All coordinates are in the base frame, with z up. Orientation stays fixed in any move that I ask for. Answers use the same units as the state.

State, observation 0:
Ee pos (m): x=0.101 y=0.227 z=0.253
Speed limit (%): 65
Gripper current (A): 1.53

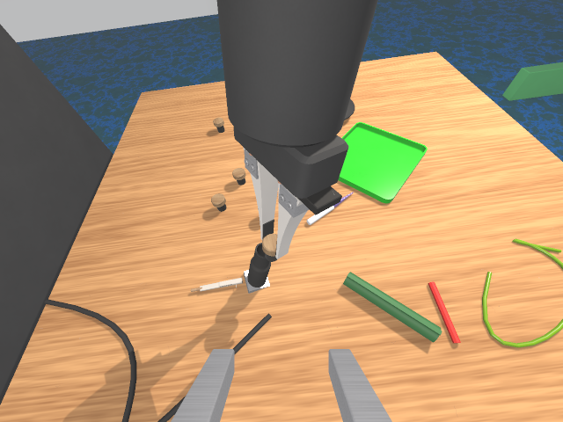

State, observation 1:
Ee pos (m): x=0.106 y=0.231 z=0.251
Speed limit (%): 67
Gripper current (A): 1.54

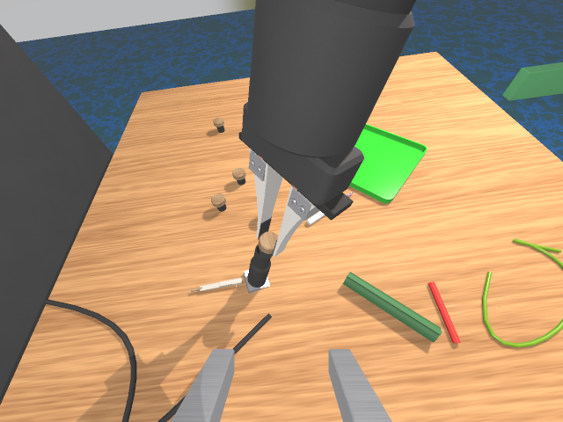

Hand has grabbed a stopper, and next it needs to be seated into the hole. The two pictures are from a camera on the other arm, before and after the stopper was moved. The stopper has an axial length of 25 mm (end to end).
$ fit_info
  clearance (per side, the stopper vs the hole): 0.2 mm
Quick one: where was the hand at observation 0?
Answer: x=0.101 y=0.227 z=0.253
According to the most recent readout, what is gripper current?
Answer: 1.54 A
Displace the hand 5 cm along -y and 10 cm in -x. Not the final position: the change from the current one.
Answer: x=-0.100 y=-0.050 z=0.000
